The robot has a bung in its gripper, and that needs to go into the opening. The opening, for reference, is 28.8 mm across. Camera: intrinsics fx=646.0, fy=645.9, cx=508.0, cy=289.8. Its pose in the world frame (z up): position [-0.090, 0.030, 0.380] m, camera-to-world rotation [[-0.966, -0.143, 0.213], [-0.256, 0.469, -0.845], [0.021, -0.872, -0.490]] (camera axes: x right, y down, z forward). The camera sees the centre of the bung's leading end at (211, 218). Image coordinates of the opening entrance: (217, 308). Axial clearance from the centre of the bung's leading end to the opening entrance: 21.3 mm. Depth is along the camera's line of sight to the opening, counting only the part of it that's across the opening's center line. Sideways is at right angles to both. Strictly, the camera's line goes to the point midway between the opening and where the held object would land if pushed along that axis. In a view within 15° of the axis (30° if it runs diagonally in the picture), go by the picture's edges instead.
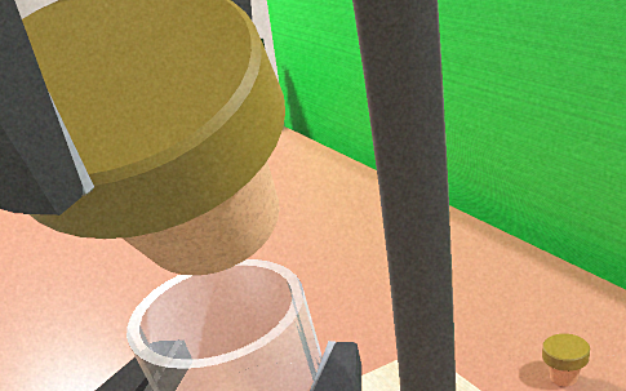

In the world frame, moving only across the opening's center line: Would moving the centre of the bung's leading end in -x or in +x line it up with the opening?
+x
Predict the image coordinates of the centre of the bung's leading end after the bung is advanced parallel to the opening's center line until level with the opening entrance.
(244, 309)
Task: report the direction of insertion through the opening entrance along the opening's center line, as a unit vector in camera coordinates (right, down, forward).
[0.02, 0.78, 0.63]
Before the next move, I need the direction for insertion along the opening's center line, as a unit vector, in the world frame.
[0.00, -0.17, -0.99]
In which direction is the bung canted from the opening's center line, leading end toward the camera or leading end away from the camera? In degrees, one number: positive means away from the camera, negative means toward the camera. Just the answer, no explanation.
18
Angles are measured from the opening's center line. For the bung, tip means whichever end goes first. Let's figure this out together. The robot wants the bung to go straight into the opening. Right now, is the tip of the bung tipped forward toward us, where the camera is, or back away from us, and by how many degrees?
Back away from us, 18 degrees.
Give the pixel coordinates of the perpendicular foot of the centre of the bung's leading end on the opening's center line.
(181, 217)
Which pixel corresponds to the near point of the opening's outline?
(233, 351)
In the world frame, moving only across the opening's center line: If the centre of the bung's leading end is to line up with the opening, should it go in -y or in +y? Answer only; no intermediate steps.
+y
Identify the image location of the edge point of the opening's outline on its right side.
(289, 284)
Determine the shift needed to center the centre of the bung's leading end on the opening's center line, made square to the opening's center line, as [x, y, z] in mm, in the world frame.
[5.6, 0.8, -0.1]
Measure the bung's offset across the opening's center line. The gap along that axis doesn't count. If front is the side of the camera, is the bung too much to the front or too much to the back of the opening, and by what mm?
Too much to the front, 3.4 mm.
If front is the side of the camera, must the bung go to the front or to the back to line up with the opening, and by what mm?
To the back, 3.4 mm.
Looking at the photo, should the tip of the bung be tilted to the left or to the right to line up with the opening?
To the left.
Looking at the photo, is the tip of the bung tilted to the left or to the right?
To the right.
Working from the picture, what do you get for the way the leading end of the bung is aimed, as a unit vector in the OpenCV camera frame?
[0.02, 0.51, 0.86]
